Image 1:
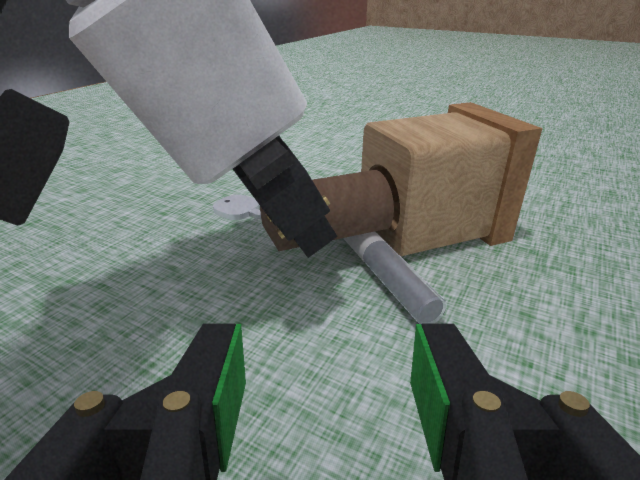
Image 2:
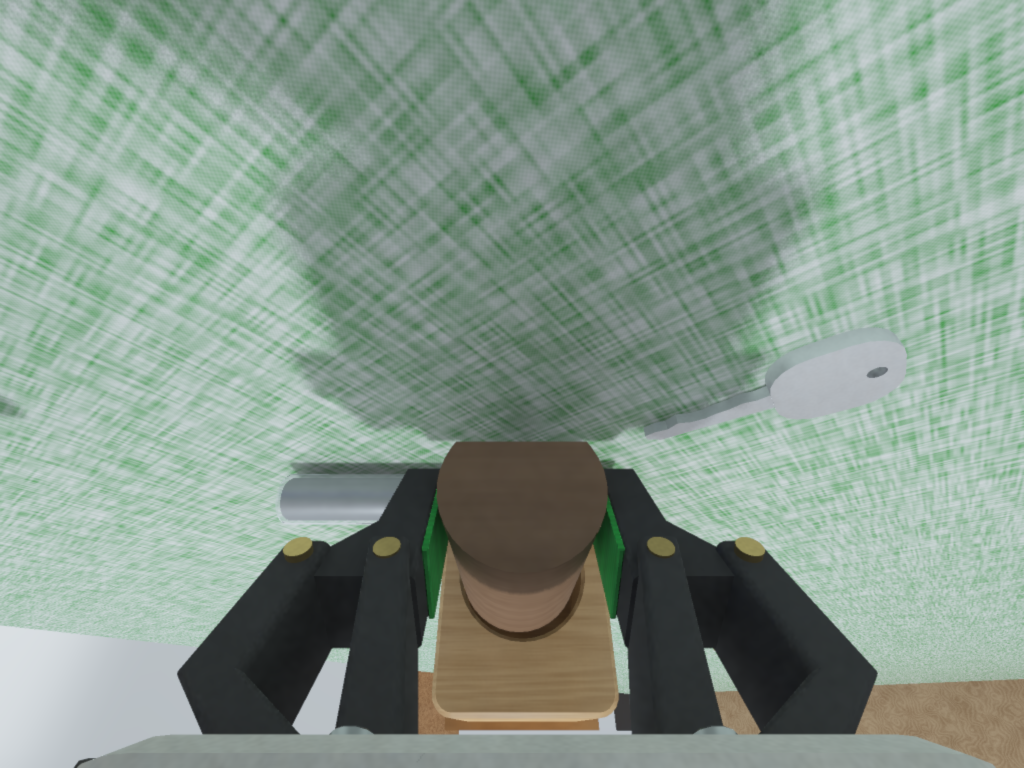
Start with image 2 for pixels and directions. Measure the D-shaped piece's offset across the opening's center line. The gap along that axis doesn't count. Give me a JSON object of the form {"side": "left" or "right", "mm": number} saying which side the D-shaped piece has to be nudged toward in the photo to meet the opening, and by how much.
{"side": "right", "mm": 1.1}
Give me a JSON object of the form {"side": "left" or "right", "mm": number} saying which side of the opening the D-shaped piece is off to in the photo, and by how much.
{"side": "left", "mm": 1.1}
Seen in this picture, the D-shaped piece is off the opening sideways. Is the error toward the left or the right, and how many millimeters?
Toward the left, 1.1 mm
